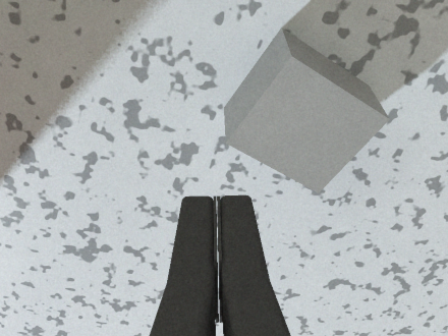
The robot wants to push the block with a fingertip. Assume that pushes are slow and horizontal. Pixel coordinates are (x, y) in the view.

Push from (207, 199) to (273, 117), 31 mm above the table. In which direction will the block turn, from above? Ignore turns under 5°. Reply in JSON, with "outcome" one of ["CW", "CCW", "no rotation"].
{"outcome": "CW"}
